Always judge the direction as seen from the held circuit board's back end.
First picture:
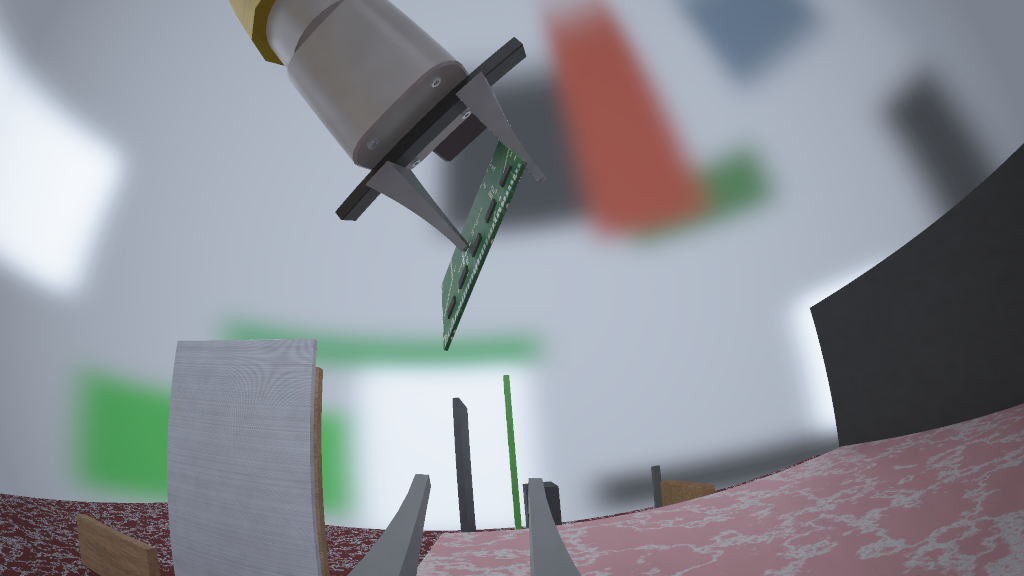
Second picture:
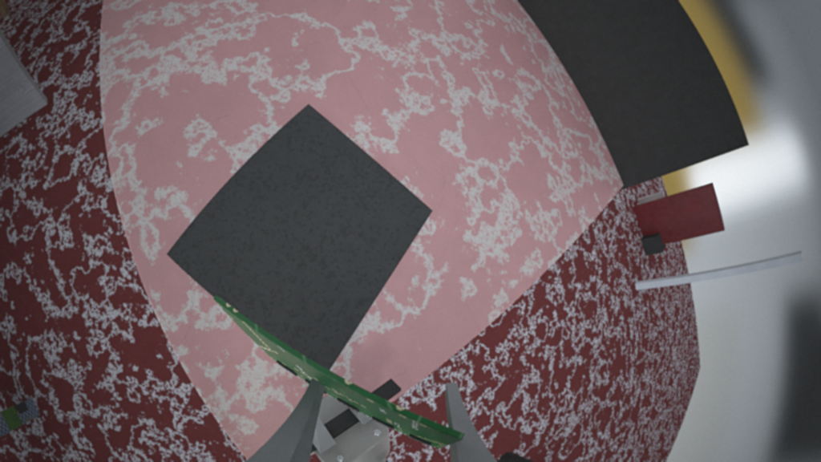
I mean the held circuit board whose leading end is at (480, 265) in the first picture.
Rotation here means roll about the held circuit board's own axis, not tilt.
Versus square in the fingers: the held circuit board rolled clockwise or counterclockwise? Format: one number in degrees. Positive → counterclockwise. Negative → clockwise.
-25

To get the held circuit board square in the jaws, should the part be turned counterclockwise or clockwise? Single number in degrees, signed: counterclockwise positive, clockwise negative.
+25
